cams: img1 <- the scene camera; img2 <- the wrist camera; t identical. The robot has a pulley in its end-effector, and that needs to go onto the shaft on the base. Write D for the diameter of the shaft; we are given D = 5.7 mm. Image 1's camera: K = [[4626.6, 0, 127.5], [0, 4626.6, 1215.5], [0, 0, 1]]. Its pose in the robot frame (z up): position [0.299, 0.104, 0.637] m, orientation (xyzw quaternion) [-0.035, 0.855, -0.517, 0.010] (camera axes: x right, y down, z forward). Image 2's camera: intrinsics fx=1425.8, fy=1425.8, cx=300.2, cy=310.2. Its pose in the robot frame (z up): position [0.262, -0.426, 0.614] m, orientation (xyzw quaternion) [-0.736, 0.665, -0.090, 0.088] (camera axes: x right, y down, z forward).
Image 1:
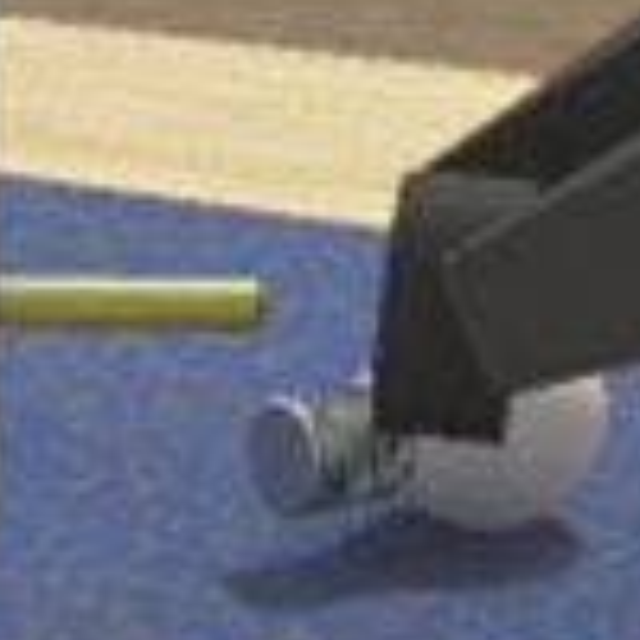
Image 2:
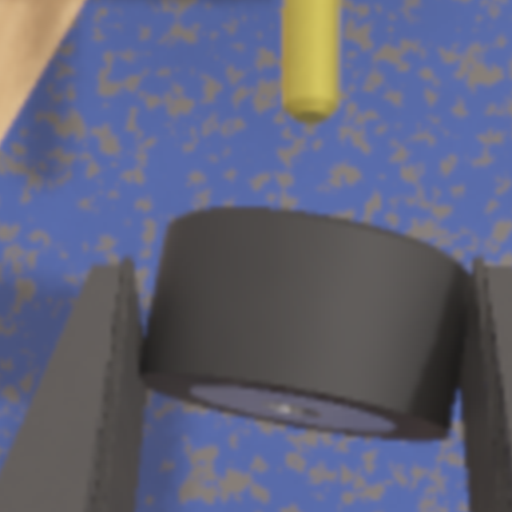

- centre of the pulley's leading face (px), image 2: (320, 252)
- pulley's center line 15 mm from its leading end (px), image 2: (293, 402)
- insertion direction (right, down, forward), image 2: [0.01, -0.97, 0.25]
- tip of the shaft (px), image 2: (310, 117)
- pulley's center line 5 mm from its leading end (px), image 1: (429, 305)
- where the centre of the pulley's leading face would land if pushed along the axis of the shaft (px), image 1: (265, 298)
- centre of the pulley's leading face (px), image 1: (387, 300)
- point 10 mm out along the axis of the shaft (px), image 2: (309, 212)
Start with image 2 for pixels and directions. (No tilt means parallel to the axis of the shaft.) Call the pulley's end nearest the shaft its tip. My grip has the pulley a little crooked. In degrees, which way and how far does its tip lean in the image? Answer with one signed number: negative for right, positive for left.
-10°
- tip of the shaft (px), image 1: (265, 306)
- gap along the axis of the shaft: 1.43 cm
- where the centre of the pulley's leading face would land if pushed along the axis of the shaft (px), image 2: (321, 115)
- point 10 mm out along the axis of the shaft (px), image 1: (351, 308)
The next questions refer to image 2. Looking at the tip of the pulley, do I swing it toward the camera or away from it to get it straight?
Away
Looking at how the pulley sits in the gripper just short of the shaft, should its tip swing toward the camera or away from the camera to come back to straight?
Its tip should swing 3° away from the camera.
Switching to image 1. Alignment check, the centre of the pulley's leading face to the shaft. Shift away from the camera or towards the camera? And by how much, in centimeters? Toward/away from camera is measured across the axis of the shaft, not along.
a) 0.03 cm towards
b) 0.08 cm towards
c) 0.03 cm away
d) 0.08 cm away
b
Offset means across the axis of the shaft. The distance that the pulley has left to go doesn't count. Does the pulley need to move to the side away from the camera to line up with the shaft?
No
